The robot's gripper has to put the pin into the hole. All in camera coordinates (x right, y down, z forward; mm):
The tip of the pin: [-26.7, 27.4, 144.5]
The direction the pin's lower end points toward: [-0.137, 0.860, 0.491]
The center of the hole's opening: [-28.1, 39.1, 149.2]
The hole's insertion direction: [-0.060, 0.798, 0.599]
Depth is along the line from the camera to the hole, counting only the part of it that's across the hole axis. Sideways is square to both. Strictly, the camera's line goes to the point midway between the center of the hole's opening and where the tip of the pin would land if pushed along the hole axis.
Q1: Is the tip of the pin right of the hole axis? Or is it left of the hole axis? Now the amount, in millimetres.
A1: 1.3 mm right

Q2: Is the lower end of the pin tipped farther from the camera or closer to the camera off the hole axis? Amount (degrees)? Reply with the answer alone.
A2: 6° closer

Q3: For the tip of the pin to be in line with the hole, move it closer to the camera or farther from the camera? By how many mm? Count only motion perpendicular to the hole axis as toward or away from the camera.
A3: 3.0 mm closer

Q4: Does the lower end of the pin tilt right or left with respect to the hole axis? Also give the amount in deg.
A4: 6° left
